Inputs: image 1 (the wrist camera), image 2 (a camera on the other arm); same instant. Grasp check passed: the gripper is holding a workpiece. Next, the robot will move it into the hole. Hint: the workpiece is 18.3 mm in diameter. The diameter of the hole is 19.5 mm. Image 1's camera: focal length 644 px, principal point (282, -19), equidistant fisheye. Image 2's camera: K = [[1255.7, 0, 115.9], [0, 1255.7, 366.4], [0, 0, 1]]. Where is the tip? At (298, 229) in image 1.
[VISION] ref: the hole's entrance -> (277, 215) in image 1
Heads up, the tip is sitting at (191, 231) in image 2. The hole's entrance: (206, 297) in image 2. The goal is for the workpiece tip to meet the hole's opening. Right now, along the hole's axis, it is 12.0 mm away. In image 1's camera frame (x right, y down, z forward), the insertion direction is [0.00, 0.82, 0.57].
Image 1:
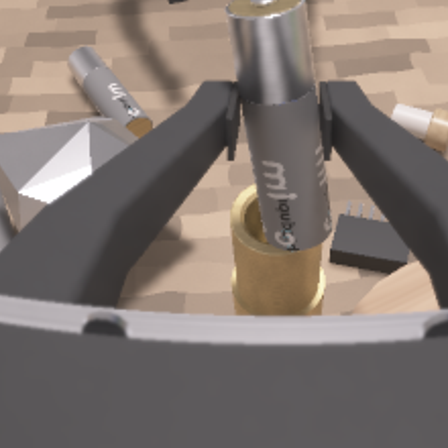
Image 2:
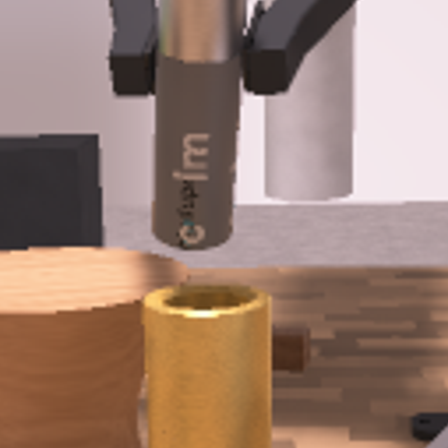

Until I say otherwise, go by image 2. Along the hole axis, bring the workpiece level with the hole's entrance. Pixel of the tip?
(193, 283)
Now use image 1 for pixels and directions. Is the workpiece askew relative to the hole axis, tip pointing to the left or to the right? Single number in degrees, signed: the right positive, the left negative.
+7
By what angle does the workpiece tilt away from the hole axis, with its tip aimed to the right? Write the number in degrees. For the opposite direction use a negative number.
+7
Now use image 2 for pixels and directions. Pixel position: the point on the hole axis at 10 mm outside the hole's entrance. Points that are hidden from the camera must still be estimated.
(205, 252)
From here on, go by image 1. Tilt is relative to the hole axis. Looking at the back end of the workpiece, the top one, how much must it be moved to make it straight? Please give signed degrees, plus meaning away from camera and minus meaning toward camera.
-17°
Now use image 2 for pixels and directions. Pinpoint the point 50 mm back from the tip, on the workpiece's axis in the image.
(201, 17)
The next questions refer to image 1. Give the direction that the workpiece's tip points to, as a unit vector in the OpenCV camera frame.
[0.13, 0.95, 0.29]
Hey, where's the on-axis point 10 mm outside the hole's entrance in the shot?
(277, 195)
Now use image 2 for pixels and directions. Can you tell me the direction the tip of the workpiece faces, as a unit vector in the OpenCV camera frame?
[-0.01, 0.82, 0.58]
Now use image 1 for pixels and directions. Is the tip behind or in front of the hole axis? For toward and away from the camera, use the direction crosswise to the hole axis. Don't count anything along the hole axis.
in front
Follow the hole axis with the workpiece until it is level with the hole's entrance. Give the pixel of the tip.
(297, 252)
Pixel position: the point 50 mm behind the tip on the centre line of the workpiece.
(273, 62)
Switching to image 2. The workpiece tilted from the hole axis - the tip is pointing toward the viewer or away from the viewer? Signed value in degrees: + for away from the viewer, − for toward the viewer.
+18
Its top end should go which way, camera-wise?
Away from the camera.
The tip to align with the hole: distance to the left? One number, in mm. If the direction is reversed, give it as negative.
-3
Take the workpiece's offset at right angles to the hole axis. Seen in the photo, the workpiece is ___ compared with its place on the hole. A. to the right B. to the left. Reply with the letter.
B
